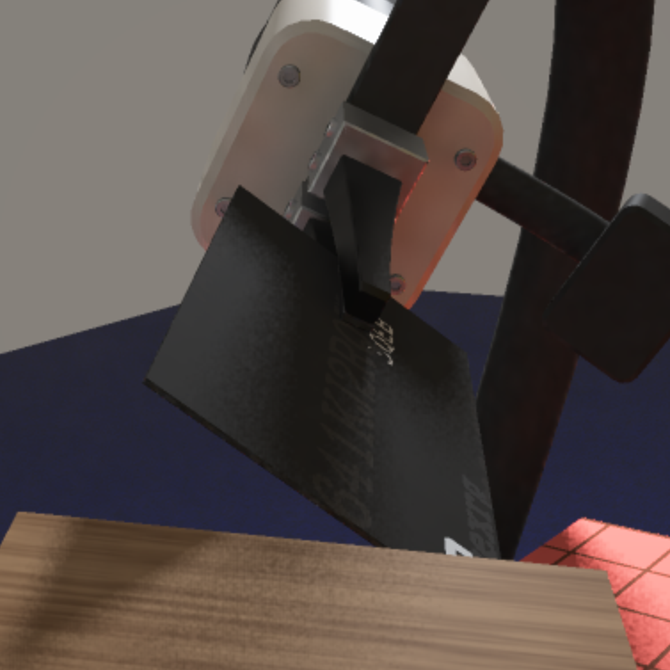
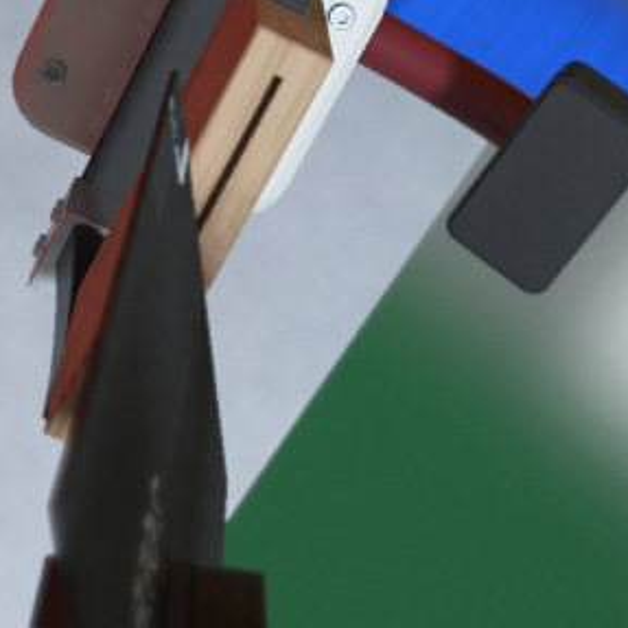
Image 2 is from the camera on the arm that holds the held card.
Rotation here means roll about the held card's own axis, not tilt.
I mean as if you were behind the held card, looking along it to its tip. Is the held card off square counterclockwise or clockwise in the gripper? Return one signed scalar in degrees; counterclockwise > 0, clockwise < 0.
11

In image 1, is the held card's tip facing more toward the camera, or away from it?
Toward

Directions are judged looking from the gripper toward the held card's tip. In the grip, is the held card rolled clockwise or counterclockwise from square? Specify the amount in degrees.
11 degrees counterclockwise
